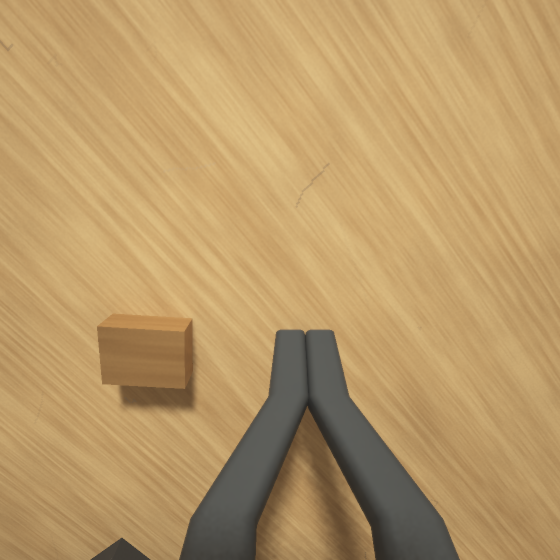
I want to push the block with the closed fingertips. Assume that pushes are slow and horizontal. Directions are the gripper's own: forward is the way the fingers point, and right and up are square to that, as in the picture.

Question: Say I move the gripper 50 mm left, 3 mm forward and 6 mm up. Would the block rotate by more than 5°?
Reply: Yes
